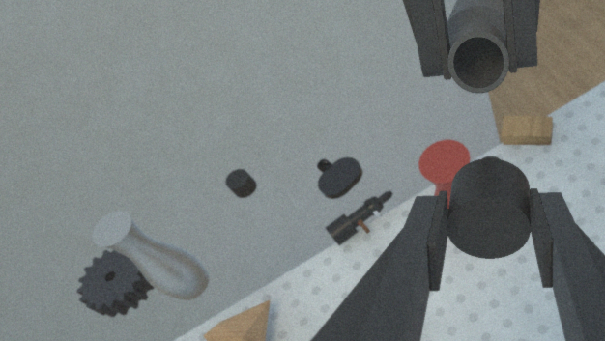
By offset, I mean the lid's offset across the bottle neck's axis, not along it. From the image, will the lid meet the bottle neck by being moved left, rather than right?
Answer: Yes

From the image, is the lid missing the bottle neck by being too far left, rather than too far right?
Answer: No

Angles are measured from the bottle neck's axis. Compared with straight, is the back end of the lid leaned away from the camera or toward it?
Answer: Away from the camera

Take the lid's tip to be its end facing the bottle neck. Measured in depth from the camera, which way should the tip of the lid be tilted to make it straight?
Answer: Away from the camera

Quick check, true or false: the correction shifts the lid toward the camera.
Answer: True

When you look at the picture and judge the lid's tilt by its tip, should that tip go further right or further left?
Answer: The tip should go further left.

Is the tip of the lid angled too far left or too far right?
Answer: Too far right
